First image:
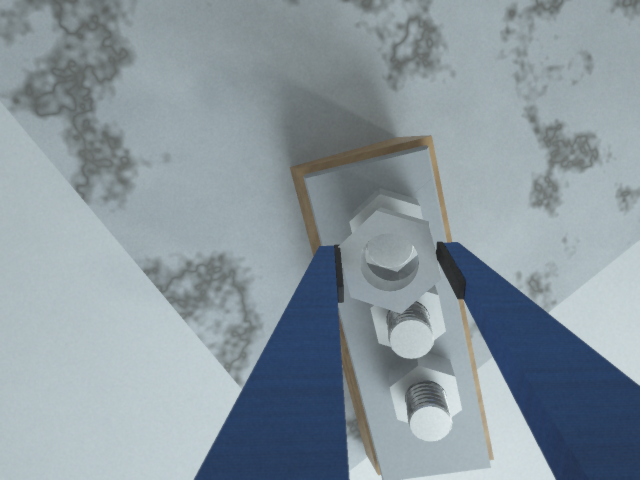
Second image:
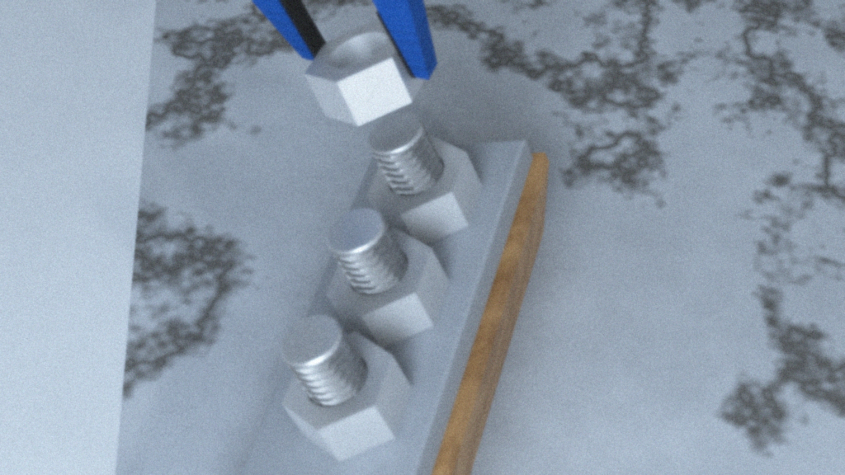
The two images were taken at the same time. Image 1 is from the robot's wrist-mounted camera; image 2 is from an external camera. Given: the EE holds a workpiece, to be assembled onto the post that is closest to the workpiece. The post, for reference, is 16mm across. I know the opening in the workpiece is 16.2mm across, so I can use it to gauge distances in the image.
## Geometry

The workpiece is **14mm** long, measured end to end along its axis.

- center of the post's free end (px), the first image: [390, 246]
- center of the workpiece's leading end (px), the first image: [392, 254]
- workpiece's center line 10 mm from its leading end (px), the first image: [389, 260]
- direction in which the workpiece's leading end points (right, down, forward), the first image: [0.21, -0.13, 0.97]
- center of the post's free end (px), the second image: [394, 132]
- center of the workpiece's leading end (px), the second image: [378, 93]
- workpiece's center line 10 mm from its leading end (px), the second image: [363, 61]
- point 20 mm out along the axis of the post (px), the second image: [365, 76]
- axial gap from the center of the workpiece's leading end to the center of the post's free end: 12.9 mm
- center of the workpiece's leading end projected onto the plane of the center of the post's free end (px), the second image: [396, 129]
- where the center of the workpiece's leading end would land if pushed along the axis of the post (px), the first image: [390, 243]

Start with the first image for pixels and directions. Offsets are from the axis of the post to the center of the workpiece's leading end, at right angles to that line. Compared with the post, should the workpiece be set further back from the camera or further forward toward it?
Further back

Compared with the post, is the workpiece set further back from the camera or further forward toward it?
Further forward

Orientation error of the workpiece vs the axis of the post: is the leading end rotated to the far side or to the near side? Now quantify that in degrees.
9° to the far side

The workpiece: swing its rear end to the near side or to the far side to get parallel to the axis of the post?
far side

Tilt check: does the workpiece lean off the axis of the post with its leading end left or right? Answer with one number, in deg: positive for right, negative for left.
5

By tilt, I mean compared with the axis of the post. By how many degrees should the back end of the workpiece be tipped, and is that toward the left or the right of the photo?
5°, toward the right.
